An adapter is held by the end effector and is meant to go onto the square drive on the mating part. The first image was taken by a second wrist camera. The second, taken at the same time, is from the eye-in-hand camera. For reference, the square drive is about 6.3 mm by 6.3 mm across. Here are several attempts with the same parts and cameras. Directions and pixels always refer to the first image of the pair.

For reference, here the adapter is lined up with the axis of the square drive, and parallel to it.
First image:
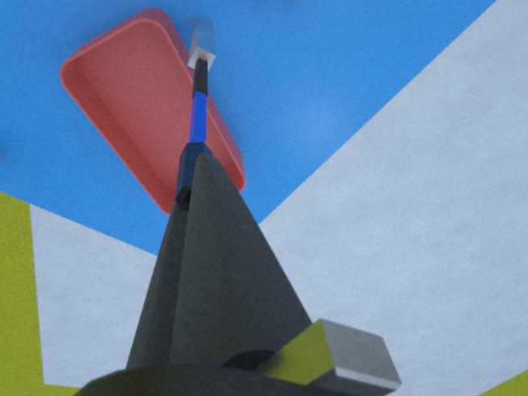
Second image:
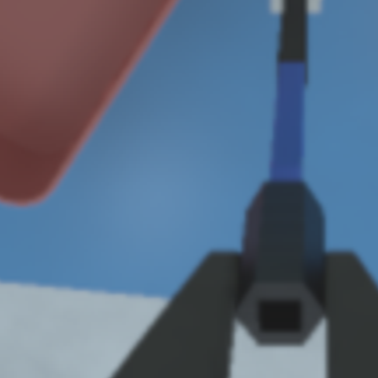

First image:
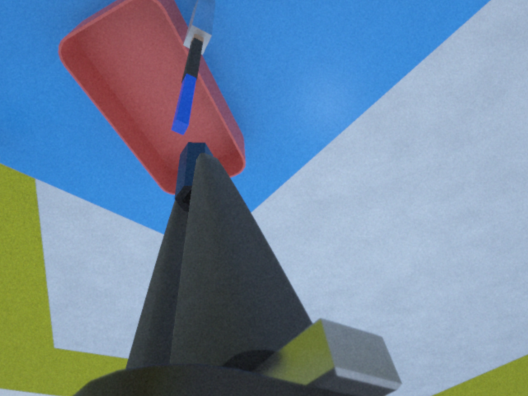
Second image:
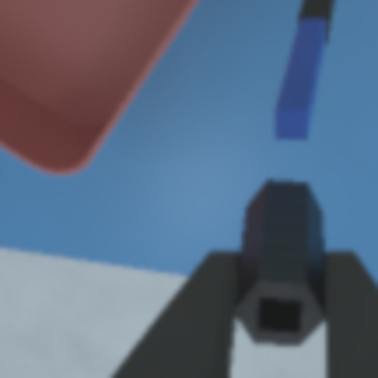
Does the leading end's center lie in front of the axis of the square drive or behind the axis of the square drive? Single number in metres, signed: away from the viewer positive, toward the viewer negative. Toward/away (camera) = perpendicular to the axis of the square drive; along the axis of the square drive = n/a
+0.0025
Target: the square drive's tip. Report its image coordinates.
(179, 127)

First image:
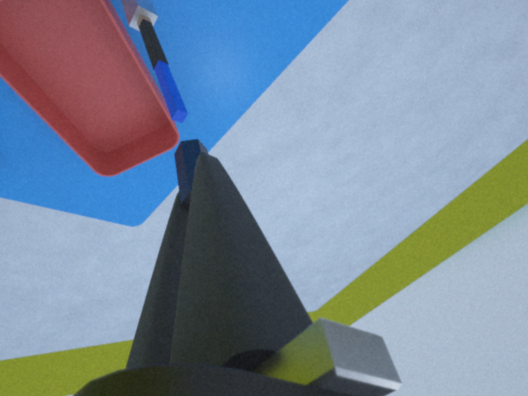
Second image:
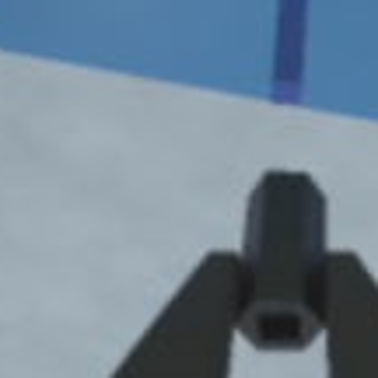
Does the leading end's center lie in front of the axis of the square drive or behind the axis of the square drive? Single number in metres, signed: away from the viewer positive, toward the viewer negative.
-0.0033
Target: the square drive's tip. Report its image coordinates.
(179, 116)

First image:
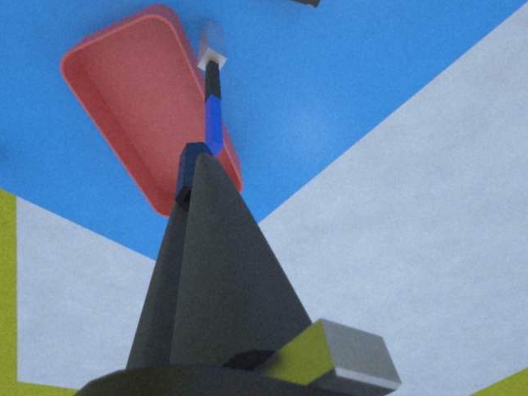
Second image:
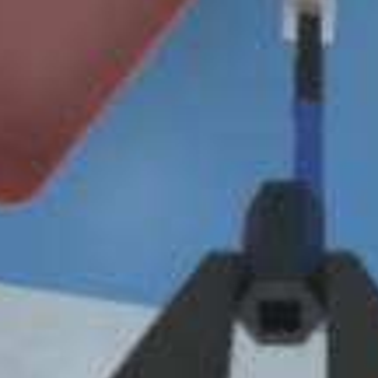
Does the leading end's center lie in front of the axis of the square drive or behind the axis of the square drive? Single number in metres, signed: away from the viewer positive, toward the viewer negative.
+0.0009
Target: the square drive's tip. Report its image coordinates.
(214, 148)
